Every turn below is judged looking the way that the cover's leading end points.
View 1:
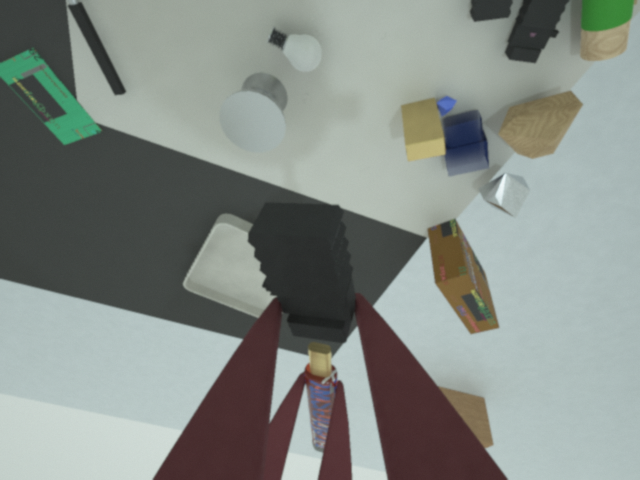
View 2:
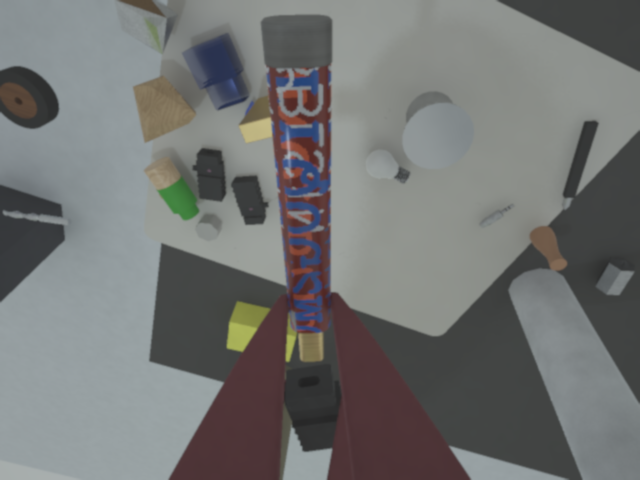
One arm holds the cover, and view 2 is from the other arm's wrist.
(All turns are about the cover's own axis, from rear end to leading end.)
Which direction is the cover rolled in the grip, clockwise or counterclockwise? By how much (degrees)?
clockwise, 17°
